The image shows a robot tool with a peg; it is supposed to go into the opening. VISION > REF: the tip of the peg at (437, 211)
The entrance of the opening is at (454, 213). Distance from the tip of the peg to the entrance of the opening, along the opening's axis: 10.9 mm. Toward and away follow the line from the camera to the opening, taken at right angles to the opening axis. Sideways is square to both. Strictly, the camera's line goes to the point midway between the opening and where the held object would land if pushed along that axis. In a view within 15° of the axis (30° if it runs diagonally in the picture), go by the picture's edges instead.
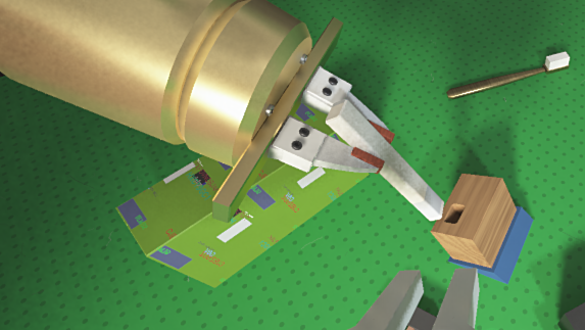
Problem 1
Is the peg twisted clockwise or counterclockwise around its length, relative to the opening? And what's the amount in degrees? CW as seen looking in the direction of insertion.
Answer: 19° counterclockwise
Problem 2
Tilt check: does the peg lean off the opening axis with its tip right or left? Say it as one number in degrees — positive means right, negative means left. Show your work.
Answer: Tip at (437, 211)
50 mm back along its center line: (387, 161)
If it were straight, that would be at (397, 158)
The difference has a component of 10.2 px left
At about 1.88 px/mm, that's 10.2 / 1.88 = 5.4 mm
Its rear end leans asin(5.4 / 50) = 6° that way, so its tip points right
Answer: +6
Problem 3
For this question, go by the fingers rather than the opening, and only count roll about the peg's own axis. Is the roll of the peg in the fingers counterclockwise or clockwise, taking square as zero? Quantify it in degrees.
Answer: 4° counterclockwise
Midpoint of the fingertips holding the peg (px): (386, 153)
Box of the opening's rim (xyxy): [443, 204, 464, 223]
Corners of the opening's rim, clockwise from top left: (452, 204), (464, 206), (456, 223), (443, 221)
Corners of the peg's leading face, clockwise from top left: (433, 204), (443, 202), (441, 218), (430, 220)
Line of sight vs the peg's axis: 48°
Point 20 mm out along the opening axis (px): (441, 195)
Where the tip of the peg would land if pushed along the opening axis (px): (444, 220)
